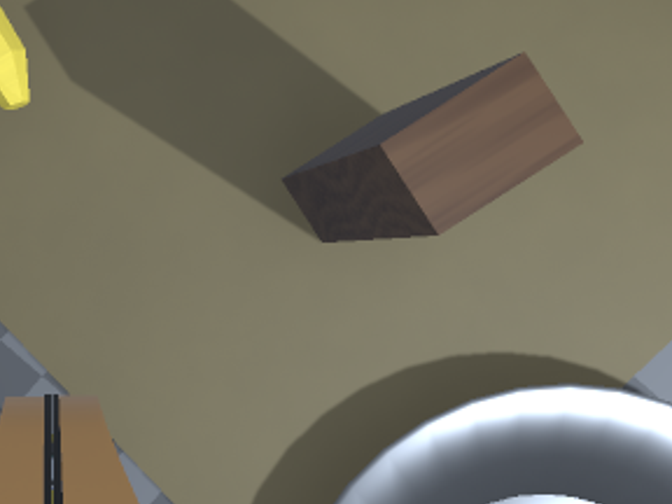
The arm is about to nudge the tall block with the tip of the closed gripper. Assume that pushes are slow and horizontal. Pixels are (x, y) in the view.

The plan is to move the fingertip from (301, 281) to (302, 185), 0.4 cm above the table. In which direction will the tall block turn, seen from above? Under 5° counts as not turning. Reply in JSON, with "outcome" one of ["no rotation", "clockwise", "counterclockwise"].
{"outcome": "clockwise"}
